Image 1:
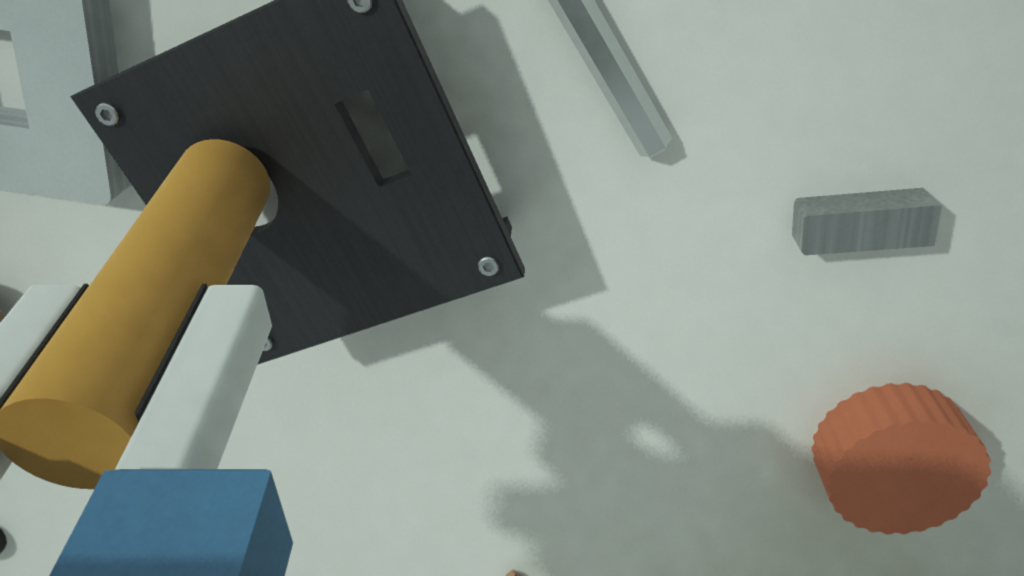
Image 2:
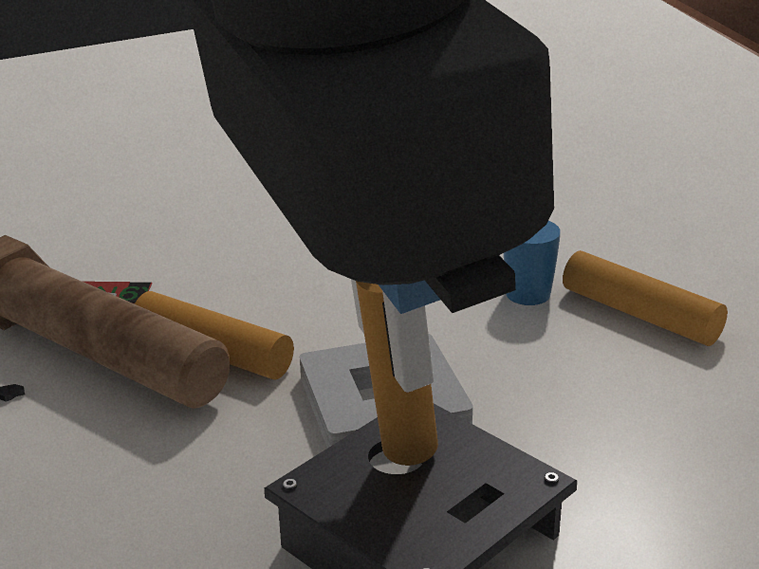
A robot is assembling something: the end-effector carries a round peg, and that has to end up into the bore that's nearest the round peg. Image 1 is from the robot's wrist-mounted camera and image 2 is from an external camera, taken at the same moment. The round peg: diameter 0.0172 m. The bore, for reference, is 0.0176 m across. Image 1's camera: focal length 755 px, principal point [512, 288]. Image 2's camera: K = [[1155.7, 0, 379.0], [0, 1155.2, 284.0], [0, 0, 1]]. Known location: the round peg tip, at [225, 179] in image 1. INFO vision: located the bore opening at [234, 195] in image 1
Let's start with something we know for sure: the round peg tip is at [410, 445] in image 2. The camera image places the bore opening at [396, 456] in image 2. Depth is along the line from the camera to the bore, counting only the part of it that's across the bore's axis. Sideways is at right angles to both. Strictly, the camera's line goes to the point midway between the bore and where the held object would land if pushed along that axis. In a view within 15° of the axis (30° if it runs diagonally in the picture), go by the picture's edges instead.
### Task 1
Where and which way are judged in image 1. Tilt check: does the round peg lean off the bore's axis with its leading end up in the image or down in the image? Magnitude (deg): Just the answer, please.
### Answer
Up, 8°
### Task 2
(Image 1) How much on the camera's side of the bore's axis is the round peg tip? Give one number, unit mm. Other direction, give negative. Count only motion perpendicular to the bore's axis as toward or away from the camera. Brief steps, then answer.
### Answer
Image 1: leading end at [225, 179], bore at [234, 195]
Image 2: leading end at [410, 445], bore at [396, 456]
Let g be the gap along the axis, d the offset away from image 1's camera, and s the offset downward in image 1
s ≈ -3.3 mm
In image 1 it looks -1.1 mm out along the axis: 0.55 g + 0.84 d + 0.02 s = -1.1
In image 2 it looks 3.2 mm out along the axis: 0.78 g + 0.26 d - 0.56 s = 3.2
Solving: g = 2.7 mm, d = -3.0 mm
Answer: 3.0
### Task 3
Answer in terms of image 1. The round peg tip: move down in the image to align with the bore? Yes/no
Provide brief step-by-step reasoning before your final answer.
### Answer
Leading end at [225, 179], bore at [234, 195]
Gap along the axis ≈ 2.8 mm
Pushed straight in, it lands at [230, 174]
Its miss has a component of 17.8 px up in the image
Scale that way ≈ 5.39 px/mm
Offset = 17.8 / 5.39 = 3.3 mm
Answer: Yes
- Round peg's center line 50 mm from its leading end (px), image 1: [118, 359]
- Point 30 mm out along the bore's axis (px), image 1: [164, 268]
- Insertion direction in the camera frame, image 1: [0.07, -0.50, 0.86]
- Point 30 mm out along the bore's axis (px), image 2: [395, 375]
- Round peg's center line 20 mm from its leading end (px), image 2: [403, 397]
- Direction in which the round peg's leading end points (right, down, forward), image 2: [0.12, 0.80, 0.59]
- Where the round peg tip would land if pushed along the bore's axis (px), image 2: [410, 452]
